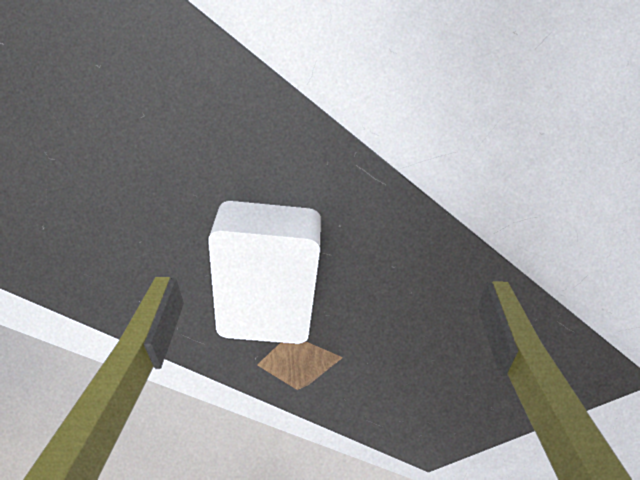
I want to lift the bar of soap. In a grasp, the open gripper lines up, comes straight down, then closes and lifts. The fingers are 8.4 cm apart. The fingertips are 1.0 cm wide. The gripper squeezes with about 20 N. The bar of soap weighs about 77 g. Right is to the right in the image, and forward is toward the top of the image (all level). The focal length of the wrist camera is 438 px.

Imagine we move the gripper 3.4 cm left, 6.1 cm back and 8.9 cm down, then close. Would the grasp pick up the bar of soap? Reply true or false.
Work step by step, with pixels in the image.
Open fingertips: [186, 243] and [345, 245]
Their height above the table: 0.4 cm
Way in: clear.
The fingers overlap it by 2.0 cm from their tips.
Width at the pads: 5.2 cm
Once gripped, the pads press on it about 5° from head-on.
Weight: about 77 g
Center of mass: [266, 277], 1.7 cm horizontally from the middle of where it's gripped
The pads can hold that.
Answer: true

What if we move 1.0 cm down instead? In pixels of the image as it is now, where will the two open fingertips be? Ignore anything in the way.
[189, 265] and [472, 269]

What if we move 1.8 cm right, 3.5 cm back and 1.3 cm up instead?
[249, 398] and [522, 403]

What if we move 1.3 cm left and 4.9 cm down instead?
[180, 190] and [409, 192]

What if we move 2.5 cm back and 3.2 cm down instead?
[217, 274] and [443, 277]
